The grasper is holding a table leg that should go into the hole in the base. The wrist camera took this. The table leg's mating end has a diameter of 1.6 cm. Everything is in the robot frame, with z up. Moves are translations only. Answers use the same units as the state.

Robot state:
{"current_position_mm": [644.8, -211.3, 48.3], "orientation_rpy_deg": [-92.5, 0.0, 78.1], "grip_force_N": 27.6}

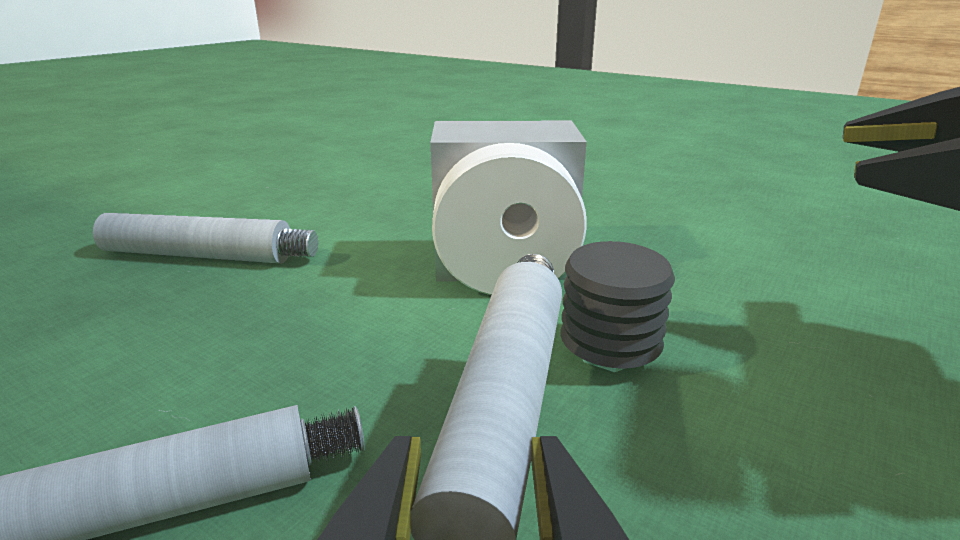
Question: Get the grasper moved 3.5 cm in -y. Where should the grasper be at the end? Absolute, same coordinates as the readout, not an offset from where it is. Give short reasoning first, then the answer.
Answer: Now at [644.8, -211.3, 48.3]
Move by [0.0, -35.0, 0.0]
x: 644.8 + 0.0 = 644.8
y: -211.3 - 35.0 = -246.3
z: 48.3 + 0.0 = 48.3
So: [644.8, -246.3, 48.3]
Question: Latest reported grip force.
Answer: 27.6 N
